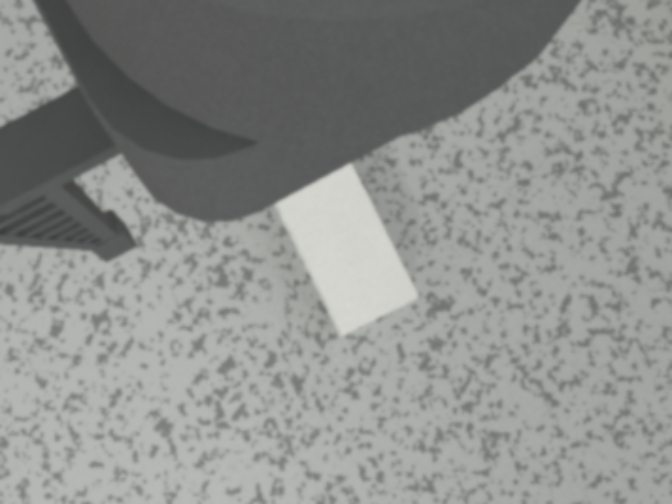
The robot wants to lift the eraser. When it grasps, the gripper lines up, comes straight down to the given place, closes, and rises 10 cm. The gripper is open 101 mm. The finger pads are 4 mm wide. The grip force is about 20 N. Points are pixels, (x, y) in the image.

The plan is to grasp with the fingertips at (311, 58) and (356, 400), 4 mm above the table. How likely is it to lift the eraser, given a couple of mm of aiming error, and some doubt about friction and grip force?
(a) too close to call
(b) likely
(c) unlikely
b
